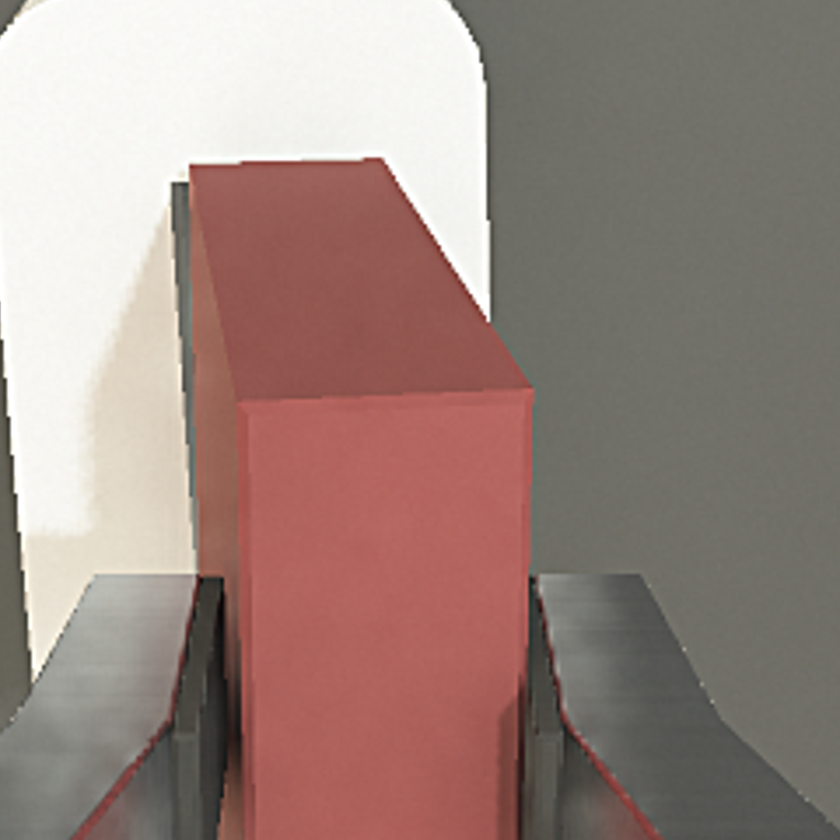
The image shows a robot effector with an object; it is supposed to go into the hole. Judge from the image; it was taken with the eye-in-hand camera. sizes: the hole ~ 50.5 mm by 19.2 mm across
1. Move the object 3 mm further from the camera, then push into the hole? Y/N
No. Tilt the object's tail end 4 degrees to the left, pivoting on its leading end. Twist it 2 degrees anticlockwise, as seen from its tail end. Then make that move, and slide it straight in.
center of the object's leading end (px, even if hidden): (288, 419)
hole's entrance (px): (290, 442)
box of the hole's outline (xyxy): [169, 171, 402, 695]
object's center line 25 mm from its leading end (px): (317, 526)
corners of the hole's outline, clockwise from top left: (169, 182), (383, 171), (402, 682), (203, 695)
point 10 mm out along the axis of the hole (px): (293, 482)
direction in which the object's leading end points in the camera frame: [-0.13, -0.25, 0.96]
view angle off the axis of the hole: 21 degrees
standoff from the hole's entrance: 3 mm
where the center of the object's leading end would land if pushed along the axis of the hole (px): (287, 408)
